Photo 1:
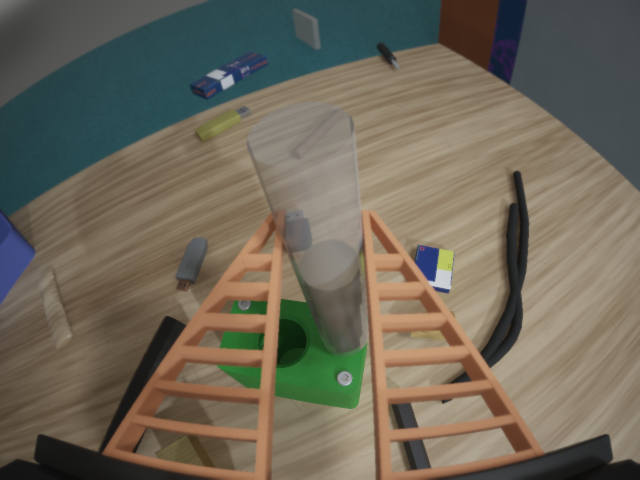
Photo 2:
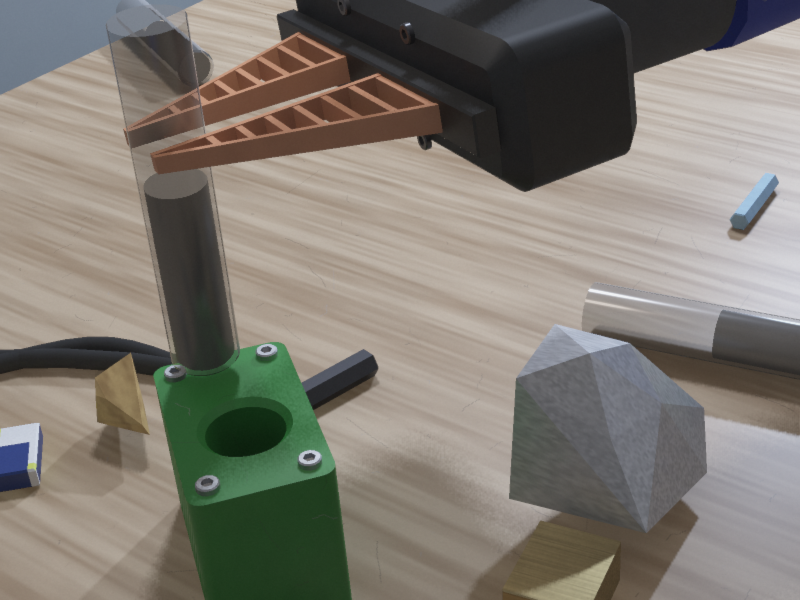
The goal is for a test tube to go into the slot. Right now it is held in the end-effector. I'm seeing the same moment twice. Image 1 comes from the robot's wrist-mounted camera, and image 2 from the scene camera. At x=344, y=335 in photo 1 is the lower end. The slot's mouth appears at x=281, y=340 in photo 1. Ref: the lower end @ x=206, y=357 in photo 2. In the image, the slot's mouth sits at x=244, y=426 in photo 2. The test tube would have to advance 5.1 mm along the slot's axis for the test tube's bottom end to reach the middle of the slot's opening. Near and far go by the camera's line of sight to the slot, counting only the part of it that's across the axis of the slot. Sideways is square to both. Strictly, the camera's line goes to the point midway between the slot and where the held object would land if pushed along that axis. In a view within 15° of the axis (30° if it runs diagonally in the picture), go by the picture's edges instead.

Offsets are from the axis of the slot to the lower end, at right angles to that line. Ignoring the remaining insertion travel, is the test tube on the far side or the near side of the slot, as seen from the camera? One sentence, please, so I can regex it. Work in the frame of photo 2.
It is on the far side.

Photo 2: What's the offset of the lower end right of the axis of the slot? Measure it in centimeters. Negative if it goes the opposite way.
-0.64

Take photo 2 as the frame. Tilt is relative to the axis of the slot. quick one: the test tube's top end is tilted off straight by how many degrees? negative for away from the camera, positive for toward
+2°

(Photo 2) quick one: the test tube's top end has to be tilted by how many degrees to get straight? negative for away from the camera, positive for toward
-2°

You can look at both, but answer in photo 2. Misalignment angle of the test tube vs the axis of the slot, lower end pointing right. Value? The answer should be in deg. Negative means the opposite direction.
0
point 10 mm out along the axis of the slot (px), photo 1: x=275, y=331
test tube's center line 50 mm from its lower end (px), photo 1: x=329, y=265
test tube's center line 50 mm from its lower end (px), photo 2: x=176, y=186
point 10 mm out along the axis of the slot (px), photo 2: x=239, y=392
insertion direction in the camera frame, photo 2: [0.07, 0.84, 0.54]
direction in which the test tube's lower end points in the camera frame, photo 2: [0.06, 0.82, 0.57]
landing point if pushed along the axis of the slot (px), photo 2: x=209, y=373
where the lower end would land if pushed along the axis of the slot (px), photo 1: x=345, y=339

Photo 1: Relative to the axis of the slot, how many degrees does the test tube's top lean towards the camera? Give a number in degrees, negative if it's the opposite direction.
-1
